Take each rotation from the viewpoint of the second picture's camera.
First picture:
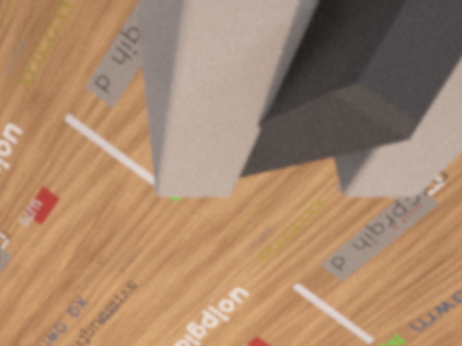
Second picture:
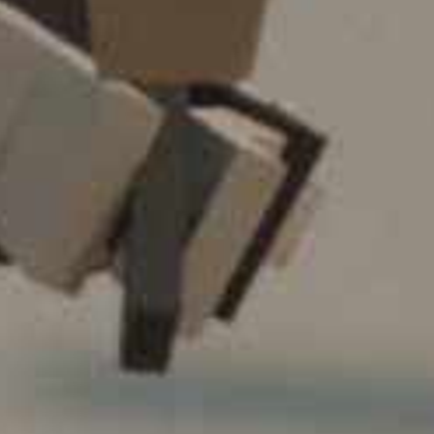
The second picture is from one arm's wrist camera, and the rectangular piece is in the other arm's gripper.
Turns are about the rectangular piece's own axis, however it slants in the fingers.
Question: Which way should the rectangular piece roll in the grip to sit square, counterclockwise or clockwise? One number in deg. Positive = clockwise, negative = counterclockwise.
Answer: 27
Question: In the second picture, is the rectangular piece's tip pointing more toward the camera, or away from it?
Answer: toward
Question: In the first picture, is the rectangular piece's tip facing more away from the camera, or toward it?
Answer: away
